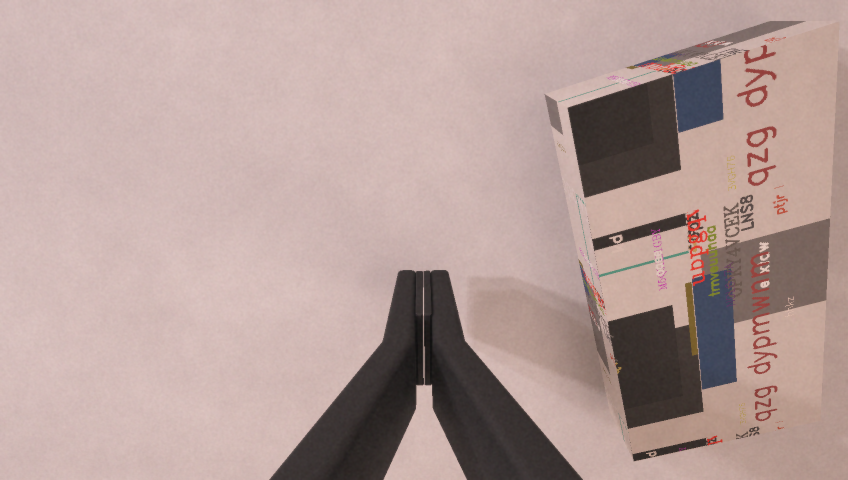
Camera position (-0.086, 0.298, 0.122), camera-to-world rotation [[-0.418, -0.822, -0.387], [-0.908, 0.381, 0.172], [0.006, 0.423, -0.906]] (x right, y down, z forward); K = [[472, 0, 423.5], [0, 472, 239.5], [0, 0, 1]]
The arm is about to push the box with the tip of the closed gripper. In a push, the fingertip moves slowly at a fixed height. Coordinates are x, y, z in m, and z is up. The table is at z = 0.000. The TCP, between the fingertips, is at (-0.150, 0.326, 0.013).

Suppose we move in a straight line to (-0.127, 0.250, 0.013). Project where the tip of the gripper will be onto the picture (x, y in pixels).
(688, 107)

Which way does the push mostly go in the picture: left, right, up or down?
right

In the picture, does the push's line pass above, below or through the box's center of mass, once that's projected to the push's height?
Above it

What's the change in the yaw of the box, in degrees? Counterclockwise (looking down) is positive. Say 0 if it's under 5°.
-30
